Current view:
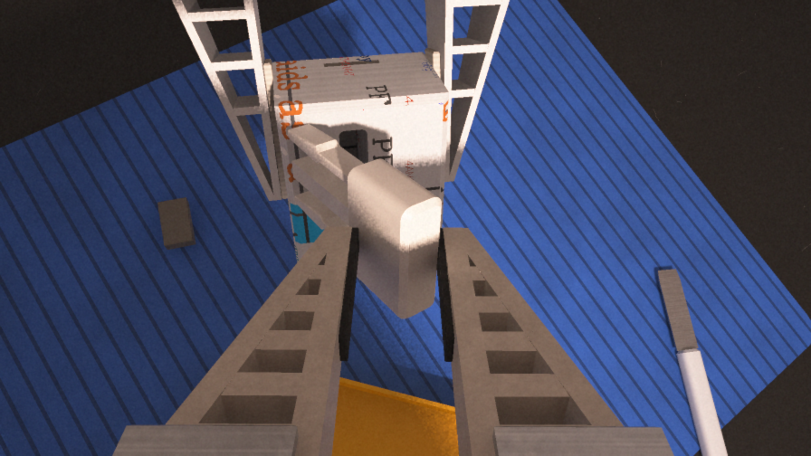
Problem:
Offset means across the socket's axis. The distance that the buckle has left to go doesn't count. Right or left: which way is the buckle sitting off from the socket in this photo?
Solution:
left
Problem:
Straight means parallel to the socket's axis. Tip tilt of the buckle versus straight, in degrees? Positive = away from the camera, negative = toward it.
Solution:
-2°
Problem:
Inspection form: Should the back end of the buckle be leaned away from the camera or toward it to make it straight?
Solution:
The back end should be leaned 2° toward the camera.
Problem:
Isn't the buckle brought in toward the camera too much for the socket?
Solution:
Yes
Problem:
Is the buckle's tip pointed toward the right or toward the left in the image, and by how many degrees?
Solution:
Toward the left, 26°
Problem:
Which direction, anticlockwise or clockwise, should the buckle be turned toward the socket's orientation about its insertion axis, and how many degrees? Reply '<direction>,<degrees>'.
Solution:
anticlockwise,2
